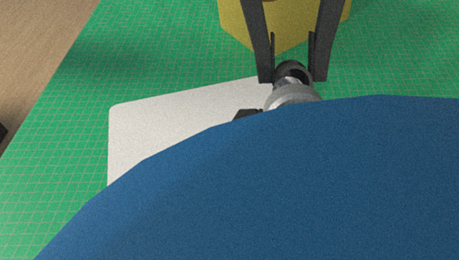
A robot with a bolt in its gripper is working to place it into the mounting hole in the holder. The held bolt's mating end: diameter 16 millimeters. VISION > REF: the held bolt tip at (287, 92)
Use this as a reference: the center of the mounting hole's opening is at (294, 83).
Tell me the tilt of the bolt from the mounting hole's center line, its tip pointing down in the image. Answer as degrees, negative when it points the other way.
-8
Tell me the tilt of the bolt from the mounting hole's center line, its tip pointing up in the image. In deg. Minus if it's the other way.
8
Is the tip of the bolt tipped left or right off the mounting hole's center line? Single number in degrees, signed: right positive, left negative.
1
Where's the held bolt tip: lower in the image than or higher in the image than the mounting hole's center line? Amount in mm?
Lower, 1.1 mm
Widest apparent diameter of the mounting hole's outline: 30 px
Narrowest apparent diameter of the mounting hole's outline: 29 px
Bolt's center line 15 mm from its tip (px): (290, 102)
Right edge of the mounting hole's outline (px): (309, 83)
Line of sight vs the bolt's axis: 17°
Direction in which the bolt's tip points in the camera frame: [-0.02, -0.39, 0.92]
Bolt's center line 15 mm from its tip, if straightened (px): (291, 97)
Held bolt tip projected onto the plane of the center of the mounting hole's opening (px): (284, 85)
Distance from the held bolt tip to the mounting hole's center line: 5.8 mm
